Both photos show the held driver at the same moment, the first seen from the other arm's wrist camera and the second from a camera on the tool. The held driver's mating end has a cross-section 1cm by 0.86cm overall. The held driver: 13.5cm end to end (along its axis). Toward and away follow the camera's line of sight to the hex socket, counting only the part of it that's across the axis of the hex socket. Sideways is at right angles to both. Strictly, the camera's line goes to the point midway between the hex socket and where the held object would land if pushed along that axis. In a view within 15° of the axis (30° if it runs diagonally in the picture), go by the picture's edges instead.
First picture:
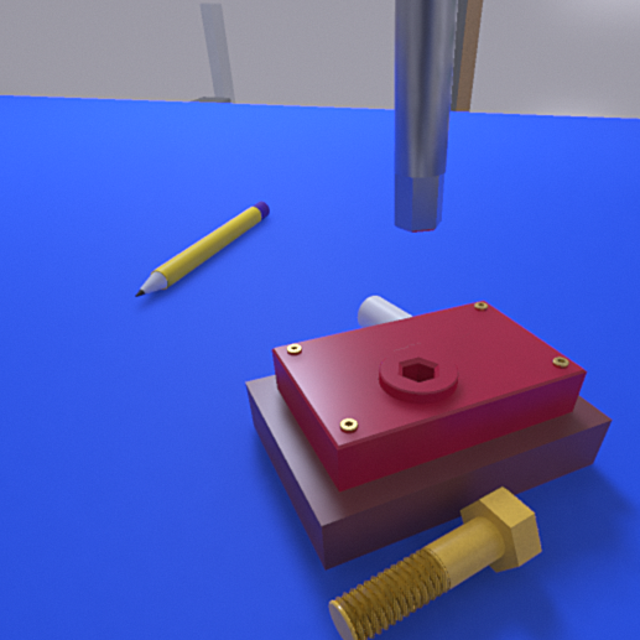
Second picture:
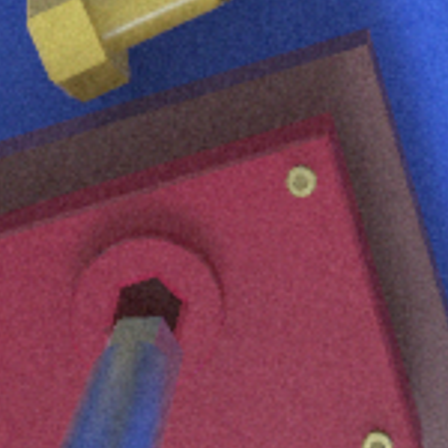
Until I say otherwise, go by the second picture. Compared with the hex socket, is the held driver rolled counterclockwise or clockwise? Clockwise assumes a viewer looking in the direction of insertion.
clockwise
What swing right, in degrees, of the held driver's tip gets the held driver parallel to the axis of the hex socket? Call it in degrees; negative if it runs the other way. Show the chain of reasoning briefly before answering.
Tip at x=141, y=353
20 mm back along its center line: x=120, y=421
If it were straight, that would be at x=113, y=419
The difference has a component of 7.1 px right
At about 9.44 px/mm, that's 7.1 / 9.44 = 0.8 mm
Its rear end leans asin(0.8 / 20) = 2° that way, so its tip points left
So: 2
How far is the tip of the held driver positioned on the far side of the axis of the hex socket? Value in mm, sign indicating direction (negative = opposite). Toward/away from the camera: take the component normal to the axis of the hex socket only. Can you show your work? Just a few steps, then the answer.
The second picture: tip at x=141, y=353, hex socket at x=145, y=315
The first picture: tip at x=417, y=225, hex socket at x=418, y=369
Let g be the gap along the axis, d the offset away from the second picture's camera, and s the offset to the right in the second picture
s ≈ 1.6 mm
In the second picture it looks 3.9 mm out along the axis: 0.33 g + 0.95 d - 0.01 s = 3.9
In the first picture it looks 28.8 mm out along the axis: 0.84 g + 0.53 d + 0.07 s = 28.8
Solving: g = 40.4 mm, d = -9.9 mm
So: -9.9
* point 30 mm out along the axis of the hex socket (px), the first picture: x=428, y=259
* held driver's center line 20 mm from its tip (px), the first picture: x=422, y=107
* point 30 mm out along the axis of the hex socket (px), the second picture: x=109, y=393
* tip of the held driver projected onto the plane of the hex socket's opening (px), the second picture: x=184, y=255
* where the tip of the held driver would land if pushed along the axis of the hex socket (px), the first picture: x=406, y=388
